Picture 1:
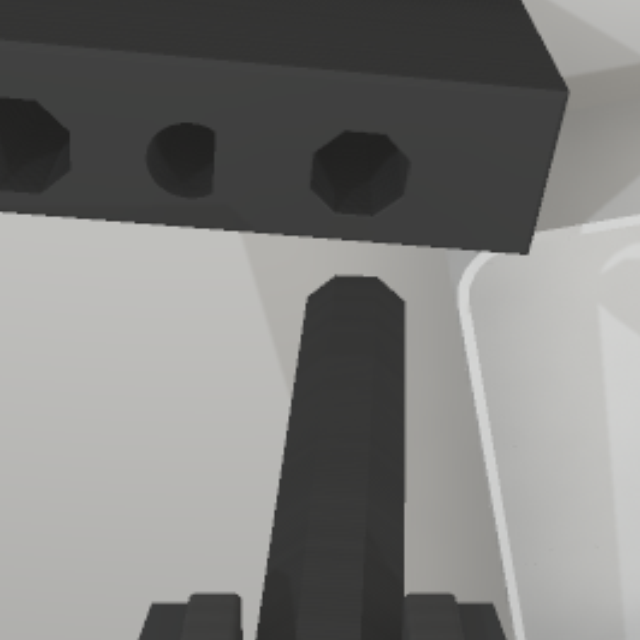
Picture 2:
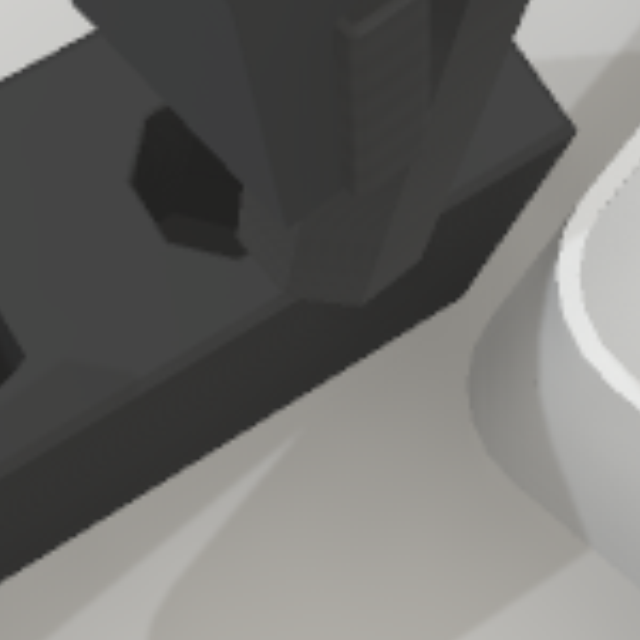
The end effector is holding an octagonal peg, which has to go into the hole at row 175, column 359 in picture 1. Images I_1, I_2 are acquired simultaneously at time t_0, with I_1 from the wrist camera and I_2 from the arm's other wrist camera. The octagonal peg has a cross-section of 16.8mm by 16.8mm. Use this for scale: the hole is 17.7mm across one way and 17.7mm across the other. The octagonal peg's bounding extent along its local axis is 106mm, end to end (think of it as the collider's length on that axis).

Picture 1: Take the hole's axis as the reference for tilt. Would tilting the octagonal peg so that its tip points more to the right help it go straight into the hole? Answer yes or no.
no

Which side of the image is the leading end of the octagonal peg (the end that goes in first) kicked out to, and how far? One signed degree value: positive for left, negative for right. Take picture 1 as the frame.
-5°

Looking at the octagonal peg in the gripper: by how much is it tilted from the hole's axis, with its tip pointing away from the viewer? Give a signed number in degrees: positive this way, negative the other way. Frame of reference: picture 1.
1

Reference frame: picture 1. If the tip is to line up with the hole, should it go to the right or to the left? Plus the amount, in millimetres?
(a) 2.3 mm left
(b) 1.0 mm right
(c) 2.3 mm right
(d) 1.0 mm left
c

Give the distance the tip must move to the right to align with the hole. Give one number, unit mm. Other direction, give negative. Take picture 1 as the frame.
2.3

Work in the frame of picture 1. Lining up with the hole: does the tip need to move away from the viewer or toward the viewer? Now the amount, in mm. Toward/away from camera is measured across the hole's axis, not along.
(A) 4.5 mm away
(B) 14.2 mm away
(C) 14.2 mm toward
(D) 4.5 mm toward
C
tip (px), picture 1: (355, 314)
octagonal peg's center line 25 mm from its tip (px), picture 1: (348, 417)
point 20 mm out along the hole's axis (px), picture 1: (364, 236)
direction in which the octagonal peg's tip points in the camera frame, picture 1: [0.08, -0.49, 0.87]
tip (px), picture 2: (332, 213)
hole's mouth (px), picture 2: (222, 168)
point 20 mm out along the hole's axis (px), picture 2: (243, 98)
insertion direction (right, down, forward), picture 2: [-0.13, 0.41, 0.90]
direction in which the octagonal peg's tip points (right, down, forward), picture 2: [-0.05, 0.38, 0.92]
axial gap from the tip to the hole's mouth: 22.8 mm
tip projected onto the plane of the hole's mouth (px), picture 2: (299, 284)
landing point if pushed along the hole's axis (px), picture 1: (351, 239)

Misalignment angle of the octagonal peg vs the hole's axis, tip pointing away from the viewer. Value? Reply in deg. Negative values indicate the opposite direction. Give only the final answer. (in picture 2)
4
